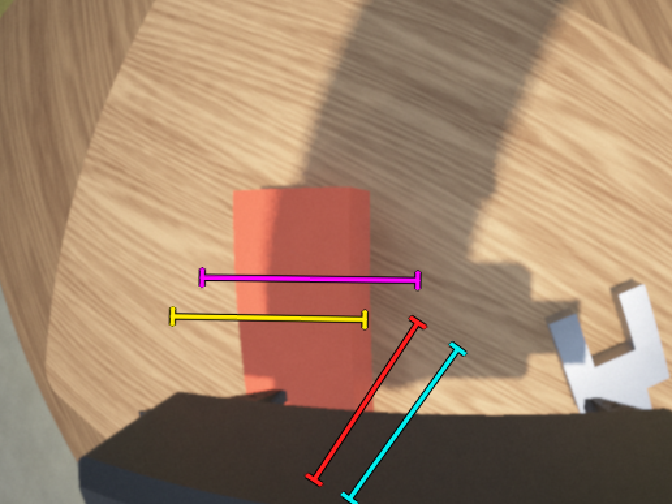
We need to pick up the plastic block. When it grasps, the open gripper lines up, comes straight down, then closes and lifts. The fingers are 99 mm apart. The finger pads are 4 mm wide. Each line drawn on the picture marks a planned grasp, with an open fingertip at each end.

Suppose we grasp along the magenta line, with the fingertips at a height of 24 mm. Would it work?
Yes
